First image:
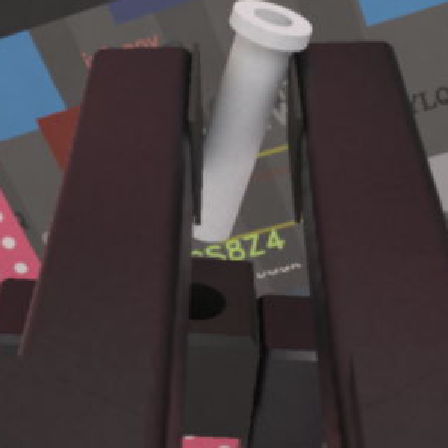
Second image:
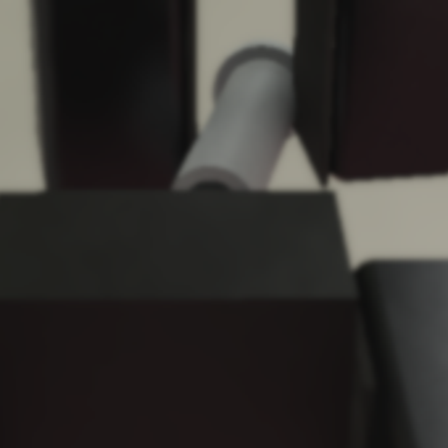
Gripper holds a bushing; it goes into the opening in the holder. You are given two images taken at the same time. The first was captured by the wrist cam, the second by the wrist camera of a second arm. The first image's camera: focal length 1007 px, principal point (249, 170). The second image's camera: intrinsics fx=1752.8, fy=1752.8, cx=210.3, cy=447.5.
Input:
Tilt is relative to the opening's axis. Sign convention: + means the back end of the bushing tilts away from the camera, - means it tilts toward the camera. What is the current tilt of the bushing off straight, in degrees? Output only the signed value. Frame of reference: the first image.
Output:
+2.8

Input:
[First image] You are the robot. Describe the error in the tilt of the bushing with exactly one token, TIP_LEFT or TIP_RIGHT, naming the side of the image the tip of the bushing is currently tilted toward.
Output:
TIP_LEFT

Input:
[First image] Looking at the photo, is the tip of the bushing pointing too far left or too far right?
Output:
It's pointing too far left.

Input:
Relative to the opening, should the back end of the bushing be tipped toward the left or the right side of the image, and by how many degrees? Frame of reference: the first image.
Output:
Toward the left side, 11.1 degrees
